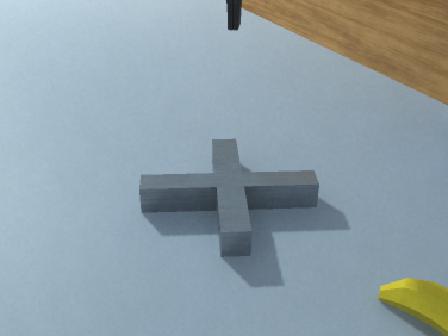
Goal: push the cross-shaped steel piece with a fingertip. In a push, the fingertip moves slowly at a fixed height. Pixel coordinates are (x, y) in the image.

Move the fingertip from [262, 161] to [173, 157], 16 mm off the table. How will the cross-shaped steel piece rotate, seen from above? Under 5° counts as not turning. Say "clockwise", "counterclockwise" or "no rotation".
counterclockwise
